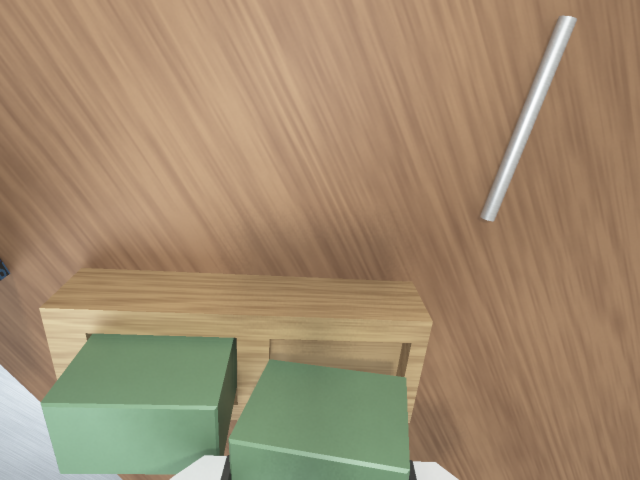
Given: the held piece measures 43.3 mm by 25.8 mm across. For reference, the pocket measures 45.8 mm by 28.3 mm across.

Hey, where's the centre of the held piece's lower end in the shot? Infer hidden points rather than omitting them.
(334,400)
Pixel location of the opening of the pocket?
(337,375)
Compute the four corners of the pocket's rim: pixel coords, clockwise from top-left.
(269,338), (411,343), (398,407), (267,405)
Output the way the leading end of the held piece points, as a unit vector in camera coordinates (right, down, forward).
[0.18, -0.30, 0.94]
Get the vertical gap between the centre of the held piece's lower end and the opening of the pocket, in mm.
6.2 mm
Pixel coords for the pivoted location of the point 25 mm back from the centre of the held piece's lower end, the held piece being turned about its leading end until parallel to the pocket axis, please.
(342,472)
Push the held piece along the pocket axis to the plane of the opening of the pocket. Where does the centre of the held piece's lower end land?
(333,386)
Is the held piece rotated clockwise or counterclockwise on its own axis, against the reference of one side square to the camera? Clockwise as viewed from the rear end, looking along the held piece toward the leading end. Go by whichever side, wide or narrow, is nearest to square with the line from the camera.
Counterclockwise
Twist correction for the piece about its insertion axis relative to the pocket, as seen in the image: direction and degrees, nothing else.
clockwise 3°
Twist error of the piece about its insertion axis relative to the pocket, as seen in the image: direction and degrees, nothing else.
counterclockwise 3°
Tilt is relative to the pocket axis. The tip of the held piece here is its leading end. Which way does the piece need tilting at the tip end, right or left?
Left
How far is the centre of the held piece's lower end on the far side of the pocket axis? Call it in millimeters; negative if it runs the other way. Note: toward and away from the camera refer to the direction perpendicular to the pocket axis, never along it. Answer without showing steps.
+4.7
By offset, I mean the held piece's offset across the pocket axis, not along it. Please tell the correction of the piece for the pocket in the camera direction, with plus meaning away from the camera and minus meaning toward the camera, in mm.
-4.7 mm
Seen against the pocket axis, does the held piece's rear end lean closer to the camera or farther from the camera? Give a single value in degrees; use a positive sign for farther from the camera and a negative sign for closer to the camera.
-8
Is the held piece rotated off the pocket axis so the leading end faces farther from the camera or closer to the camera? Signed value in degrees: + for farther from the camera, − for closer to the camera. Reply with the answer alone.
+8
